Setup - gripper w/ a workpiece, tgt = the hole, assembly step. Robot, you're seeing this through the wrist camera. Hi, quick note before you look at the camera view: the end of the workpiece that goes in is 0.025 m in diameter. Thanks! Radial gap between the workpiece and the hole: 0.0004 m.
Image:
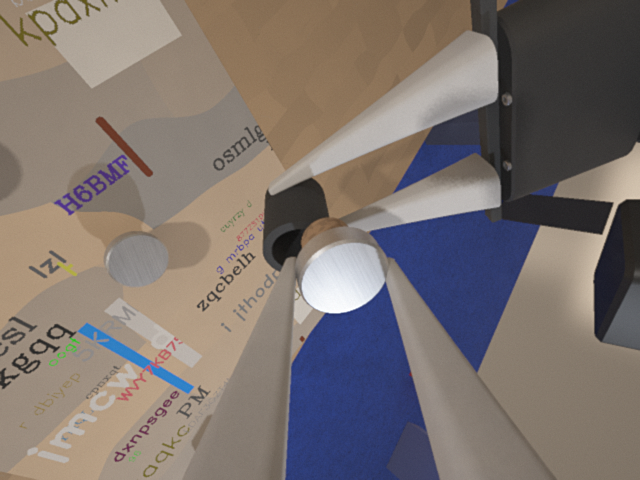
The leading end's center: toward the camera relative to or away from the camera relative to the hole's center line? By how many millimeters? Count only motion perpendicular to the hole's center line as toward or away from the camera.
Toward, 6.5 mm
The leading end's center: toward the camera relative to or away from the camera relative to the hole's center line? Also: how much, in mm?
Toward, 6.5 mm
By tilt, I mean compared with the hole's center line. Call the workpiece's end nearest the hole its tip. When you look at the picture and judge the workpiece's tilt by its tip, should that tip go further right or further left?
The tip should go further right.
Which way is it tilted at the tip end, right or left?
left
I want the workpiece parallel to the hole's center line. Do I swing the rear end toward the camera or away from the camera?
Away
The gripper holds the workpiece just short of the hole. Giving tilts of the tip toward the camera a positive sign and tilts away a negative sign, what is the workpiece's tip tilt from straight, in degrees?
-8°
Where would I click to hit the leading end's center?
(326, 239)
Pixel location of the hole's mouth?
(299, 250)
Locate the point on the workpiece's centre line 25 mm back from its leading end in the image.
(342, 274)
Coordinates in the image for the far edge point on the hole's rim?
(302, 269)
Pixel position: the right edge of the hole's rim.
(326, 246)
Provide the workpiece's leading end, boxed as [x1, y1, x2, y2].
[301, 217, 350, 260]
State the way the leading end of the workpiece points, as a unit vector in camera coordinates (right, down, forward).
[-0.23, -0.53, 0.81]
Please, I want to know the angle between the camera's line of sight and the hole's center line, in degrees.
43°
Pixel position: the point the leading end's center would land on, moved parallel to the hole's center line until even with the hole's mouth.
(325, 236)
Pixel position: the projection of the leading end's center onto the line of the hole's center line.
(299, 253)
